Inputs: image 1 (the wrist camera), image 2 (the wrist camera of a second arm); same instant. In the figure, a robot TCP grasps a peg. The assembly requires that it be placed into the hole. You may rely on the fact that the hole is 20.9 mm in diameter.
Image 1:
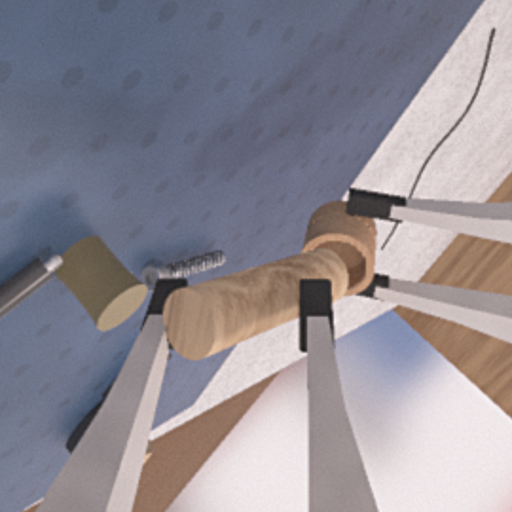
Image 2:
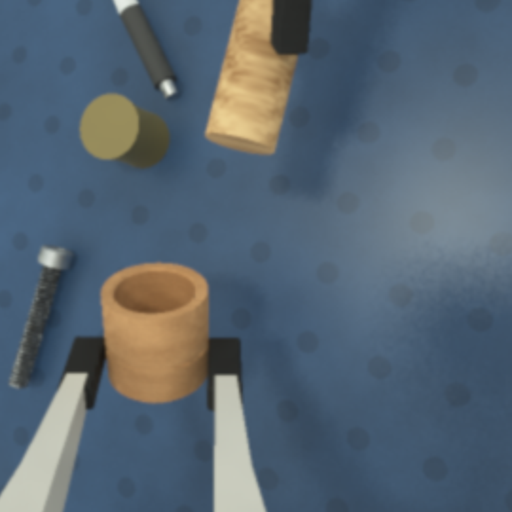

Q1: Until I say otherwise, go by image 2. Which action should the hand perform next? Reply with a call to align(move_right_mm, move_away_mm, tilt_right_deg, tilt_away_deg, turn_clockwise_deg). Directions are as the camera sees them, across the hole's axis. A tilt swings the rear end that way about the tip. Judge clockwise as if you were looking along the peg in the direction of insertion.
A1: align(-21.3, -2.7, -15, -30, 0)
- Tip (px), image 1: [323, 275]
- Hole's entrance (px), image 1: [336, 266]
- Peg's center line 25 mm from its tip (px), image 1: [274, 293]
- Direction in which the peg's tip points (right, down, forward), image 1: [0.62, -0.06, 0.78]
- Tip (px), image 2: [239, 144]
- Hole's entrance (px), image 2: [154, 289]
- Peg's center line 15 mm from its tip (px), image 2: [254, 83]
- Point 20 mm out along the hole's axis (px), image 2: [151, 218]
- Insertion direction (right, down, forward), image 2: [0.02, 0.90, 0.43]
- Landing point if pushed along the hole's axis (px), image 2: [237, 282]
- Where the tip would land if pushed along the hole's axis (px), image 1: [334, 214]
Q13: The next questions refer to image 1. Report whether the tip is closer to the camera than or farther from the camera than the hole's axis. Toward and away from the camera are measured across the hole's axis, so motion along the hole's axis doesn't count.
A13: Closer
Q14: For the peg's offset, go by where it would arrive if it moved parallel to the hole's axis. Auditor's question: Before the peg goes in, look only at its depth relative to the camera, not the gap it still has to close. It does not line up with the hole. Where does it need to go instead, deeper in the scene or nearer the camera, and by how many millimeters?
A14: Deeper in the scene, 21.2 mm
